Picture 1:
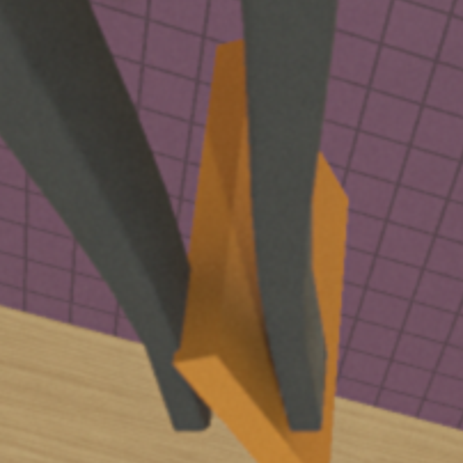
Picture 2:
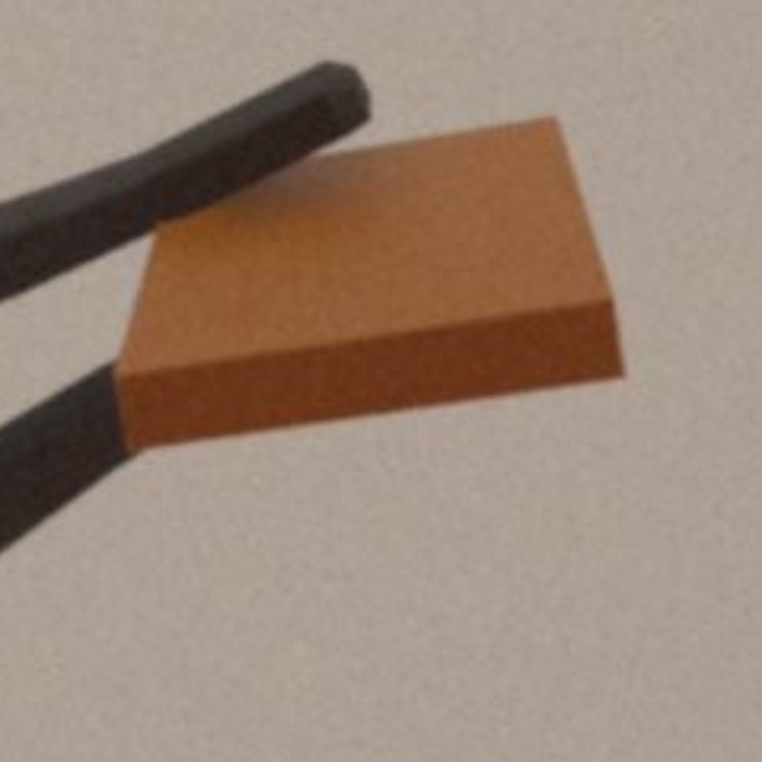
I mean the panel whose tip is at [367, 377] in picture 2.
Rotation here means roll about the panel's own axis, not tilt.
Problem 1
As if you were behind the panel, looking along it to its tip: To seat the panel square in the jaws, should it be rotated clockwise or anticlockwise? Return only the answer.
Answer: Clockwise

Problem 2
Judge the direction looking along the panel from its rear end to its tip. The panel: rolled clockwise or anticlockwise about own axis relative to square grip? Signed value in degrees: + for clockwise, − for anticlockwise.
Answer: -17.4

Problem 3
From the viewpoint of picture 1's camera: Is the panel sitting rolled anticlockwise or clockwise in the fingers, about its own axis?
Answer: Anticlockwise

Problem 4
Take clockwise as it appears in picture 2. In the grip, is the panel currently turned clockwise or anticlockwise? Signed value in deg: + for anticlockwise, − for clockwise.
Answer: -17.4
